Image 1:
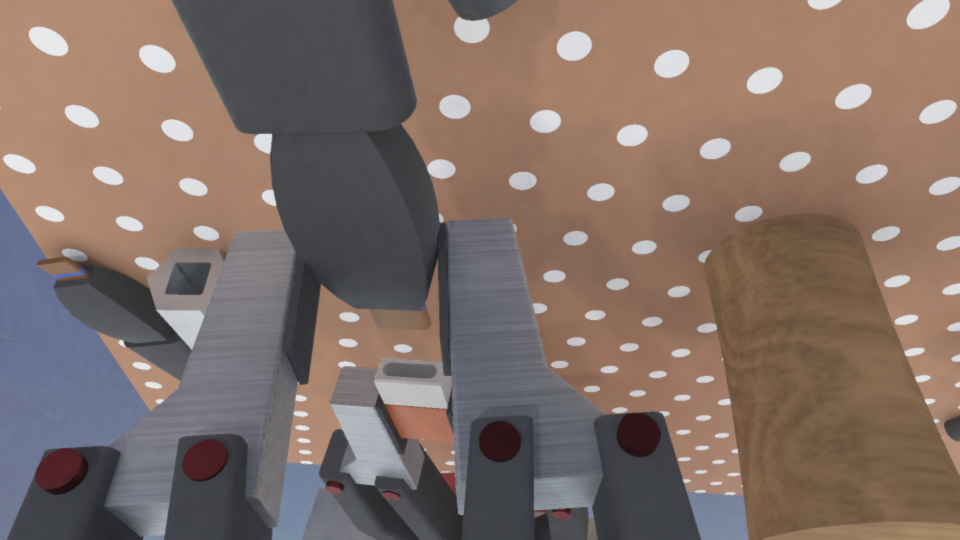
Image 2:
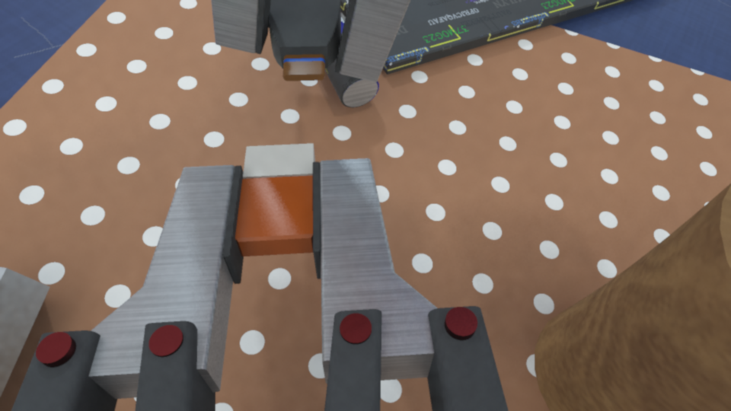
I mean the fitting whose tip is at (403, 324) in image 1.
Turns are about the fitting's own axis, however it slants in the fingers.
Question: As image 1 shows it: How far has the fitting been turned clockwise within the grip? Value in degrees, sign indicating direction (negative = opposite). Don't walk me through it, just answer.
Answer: 12
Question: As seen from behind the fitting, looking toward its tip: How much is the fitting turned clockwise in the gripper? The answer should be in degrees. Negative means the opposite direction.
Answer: 12
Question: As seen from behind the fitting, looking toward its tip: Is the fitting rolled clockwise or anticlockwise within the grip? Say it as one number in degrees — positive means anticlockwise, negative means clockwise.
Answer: -12
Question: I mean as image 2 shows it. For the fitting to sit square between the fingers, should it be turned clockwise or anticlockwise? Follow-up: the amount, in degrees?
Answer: Clockwise, 12 deg
